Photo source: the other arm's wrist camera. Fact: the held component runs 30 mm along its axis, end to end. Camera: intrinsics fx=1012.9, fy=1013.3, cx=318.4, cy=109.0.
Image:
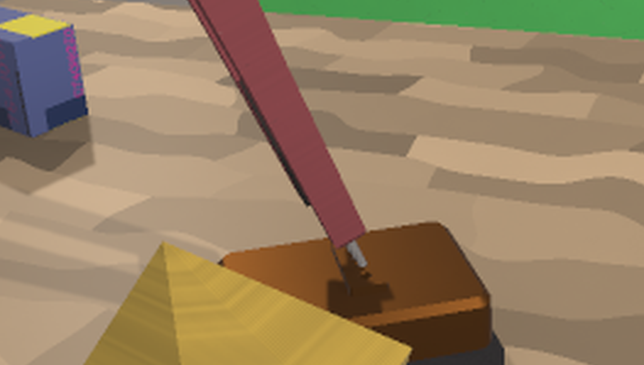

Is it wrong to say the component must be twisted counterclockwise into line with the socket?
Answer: Yes

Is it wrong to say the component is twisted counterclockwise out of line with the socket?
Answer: No

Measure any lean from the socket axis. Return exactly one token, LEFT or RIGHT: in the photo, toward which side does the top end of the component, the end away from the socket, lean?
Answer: LEFT

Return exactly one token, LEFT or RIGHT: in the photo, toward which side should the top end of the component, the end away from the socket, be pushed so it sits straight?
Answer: RIGHT

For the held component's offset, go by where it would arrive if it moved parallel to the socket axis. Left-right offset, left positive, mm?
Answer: 1.0 mm

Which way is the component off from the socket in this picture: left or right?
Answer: left
